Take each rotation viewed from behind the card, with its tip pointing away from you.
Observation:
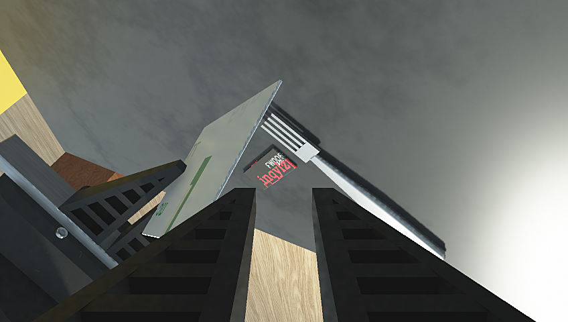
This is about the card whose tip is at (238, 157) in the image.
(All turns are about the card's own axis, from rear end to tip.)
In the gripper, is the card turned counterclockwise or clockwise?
Clockwise

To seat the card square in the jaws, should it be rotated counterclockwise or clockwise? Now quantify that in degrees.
15° counterclockwise
